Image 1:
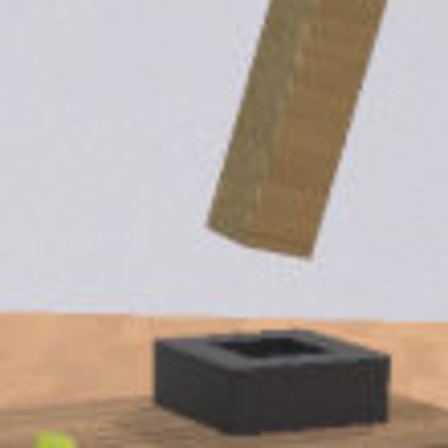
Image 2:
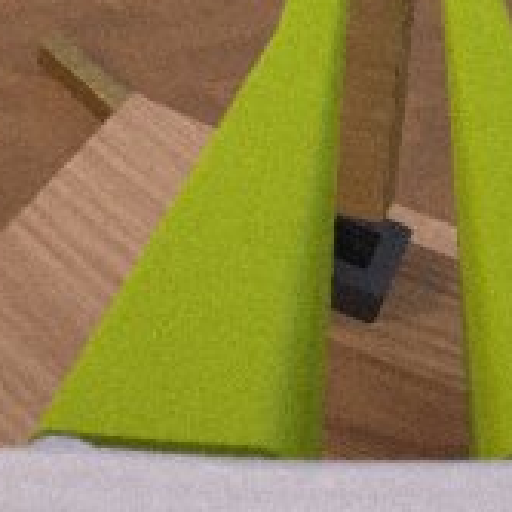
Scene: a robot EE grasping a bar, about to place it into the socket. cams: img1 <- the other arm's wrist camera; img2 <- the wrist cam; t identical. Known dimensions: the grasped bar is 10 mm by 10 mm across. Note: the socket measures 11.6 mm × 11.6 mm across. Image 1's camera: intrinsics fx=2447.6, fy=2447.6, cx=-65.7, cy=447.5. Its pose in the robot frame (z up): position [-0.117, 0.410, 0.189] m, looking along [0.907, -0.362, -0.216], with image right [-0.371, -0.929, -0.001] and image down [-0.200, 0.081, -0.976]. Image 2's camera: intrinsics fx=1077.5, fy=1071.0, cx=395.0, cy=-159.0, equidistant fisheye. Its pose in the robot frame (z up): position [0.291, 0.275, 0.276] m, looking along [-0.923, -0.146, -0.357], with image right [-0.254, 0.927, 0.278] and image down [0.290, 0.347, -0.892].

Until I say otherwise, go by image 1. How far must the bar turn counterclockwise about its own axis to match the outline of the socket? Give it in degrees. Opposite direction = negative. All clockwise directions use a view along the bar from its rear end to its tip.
-1

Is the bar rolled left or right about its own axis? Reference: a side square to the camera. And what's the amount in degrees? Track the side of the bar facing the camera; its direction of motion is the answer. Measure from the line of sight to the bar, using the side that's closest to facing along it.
right, 32°

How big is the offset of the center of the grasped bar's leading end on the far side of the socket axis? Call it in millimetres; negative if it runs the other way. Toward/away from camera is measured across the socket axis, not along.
2.1

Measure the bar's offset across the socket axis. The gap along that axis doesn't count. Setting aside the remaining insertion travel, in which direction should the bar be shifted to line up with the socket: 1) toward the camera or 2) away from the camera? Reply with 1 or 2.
1

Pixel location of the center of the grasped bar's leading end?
x=257, y=243

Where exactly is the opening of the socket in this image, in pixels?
x=270, y=347

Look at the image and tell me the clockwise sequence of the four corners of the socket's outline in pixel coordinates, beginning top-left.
x=204, y=342, x=288, y=336, x=336, y=352, x=251, y=358

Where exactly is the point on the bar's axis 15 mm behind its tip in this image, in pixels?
x=292, y=122

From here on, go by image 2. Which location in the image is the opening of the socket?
x=346, y=240

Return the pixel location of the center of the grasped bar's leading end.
x=362, y=204

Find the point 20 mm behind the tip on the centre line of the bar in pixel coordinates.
x=371, y=107

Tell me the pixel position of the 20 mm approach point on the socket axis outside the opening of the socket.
x=375, y=163

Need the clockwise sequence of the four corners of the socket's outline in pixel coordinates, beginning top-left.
x=327, y=211, x=383, y=234, x=366, y=270, x=308, y=247

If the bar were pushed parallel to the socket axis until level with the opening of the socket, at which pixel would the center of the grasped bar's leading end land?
x=345, y=250

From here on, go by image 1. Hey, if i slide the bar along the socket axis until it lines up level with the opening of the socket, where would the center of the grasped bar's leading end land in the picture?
x=254, y=344
